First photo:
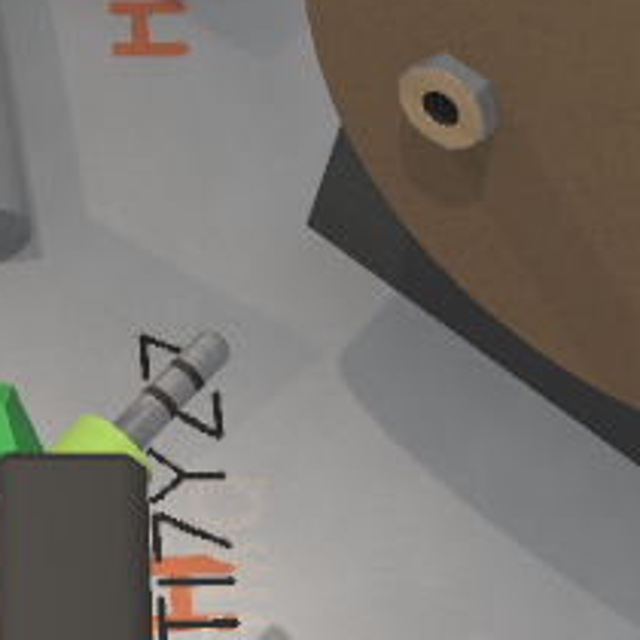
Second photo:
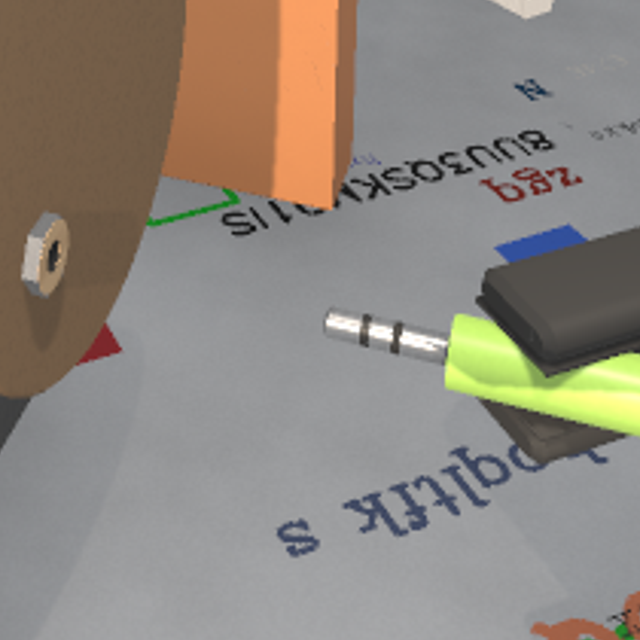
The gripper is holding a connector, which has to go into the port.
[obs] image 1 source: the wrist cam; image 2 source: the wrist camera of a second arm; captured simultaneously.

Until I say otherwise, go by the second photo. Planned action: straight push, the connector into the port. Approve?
Yes. It's lined up and straight, so slide it straight in.
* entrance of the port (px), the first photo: [440, 108]
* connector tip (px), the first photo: [218, 342]
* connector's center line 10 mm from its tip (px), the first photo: [145, 417]
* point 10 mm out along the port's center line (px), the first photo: [378, 174]
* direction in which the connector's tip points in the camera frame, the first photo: [0.67, -0.68, 0.31]
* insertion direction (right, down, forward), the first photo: [0.67, -0.68, 0.31]
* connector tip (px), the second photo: [325, 320]
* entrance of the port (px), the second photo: [53, 256]
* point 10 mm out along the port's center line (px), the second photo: [129, 274]
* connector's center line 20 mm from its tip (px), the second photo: [508, 364]
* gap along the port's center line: 33.9 mm
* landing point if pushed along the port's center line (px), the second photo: [53, 256]
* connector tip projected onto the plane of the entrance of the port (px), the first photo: [440, 108]
